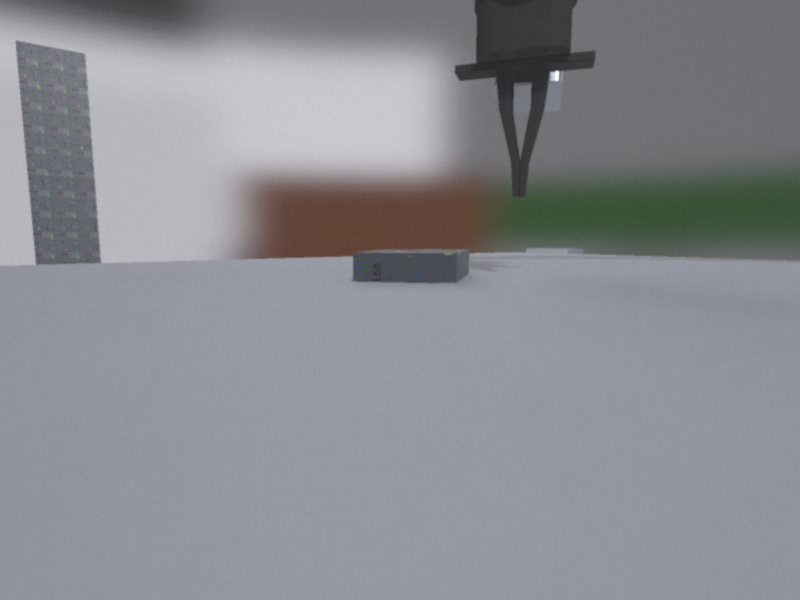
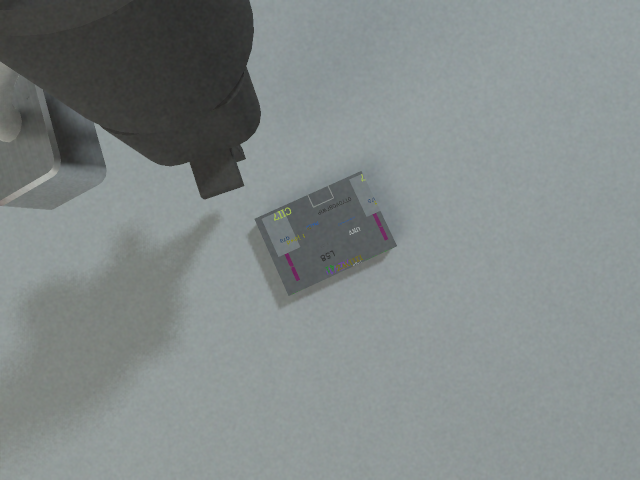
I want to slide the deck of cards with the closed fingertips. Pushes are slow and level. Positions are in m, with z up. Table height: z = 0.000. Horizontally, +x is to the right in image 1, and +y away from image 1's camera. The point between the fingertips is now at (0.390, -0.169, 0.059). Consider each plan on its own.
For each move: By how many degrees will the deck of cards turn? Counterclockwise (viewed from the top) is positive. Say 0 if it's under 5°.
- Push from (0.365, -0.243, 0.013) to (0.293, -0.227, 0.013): -38
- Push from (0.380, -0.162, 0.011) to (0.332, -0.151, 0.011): 22
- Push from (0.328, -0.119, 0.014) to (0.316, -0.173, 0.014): 0
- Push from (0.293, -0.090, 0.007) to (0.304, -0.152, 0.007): 0
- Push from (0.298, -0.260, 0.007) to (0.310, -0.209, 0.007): 0
